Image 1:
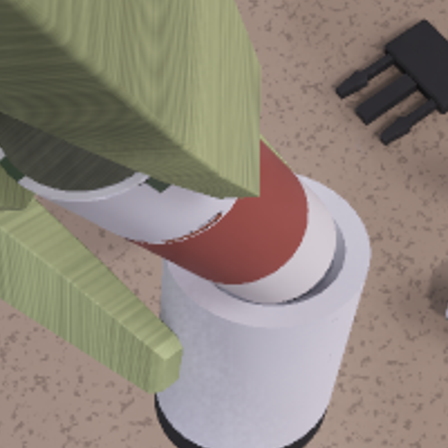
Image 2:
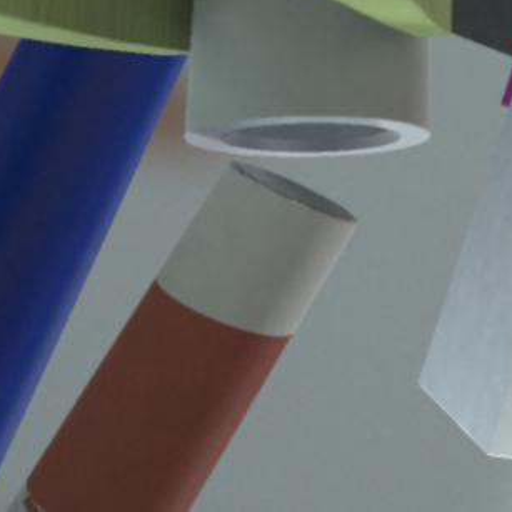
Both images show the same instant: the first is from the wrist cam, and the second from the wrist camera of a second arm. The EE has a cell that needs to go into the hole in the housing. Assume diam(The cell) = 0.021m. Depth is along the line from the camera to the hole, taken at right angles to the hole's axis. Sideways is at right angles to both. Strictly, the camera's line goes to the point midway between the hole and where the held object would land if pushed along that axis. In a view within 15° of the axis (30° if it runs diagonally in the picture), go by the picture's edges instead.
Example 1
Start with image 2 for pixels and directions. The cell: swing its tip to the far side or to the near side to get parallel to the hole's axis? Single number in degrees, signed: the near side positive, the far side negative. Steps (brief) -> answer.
If it were straight, the cell would be seen about 83° from end-on
It's seen about 97° from end-on
Its tail end leans 97 - 83 = 14° to the far side, so its tip points to the near side
Answer: -14

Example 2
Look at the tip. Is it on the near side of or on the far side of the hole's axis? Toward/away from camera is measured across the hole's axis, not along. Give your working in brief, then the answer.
Image 2: tip at (297, 190), hole at (314, 138)
Image 1: tip at (273, 242), hole at (271, 245)
Let g be the gap along the axis, d the offset away from image 2's camera, and s the offset to the right in image 2
s ≈ -2.2 mm
In image 2 it looks 8.0 mm out along the axis: 0.98 g + 0.18 d = 8.0
In image 1 it looks 0.5 mm out along the axis: 0.59 g - 0.7 d + 0.4 s = 0.5
Solving: g = 7.4 mm, d = 4.3 mm
Answer: far side

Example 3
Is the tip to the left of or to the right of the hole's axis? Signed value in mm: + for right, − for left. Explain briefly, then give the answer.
Tip at (297, 190), hole at (314, 138)
Gap along the axis ≈ 7.4 mm
Pushed straight in, it lands at (298, 143)
Its miss has a component of 15.4 px left
Scale that way ≈ 7.08 px/mm
Offset = 15.4 / 7.08 = 2.2 mm
Answer: -2.2

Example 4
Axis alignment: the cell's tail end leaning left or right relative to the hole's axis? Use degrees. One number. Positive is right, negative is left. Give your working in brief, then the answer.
Tip at (297, 190)
30 mm back along its center line: (184, 374)
If it were straight, that would be at (290, 396)
The difference has a component of 110.9 px left
At about 7.81 px/mm, that's 110.9 / 7.81 = 14.2 mm
Its tail end leans asin(14.2 / 30) = 28° that way, so its tip points right
Answer: -28
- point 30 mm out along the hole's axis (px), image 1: (291, 133)
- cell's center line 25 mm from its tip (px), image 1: (224, 206)
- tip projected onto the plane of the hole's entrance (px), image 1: (268, 267)
